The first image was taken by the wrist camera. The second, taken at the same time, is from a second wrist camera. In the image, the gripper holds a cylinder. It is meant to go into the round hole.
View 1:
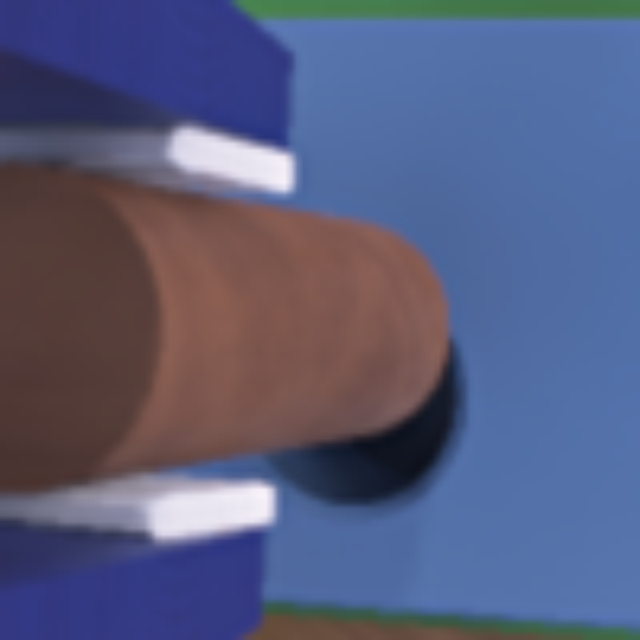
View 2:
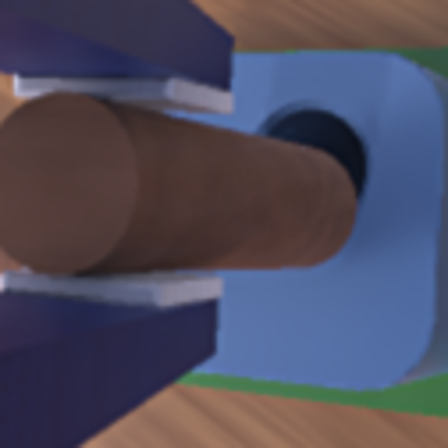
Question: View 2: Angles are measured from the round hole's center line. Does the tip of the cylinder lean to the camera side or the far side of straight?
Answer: It leans to the far side, by 3°.

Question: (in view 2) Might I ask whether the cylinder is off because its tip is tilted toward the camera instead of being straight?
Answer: No

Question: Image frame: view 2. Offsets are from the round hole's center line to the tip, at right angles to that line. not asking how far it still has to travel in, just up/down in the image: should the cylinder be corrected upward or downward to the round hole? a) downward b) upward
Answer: b

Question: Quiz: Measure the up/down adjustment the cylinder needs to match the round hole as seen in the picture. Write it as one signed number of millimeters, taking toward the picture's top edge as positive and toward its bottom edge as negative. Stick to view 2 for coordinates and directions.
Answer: +5.7 mm
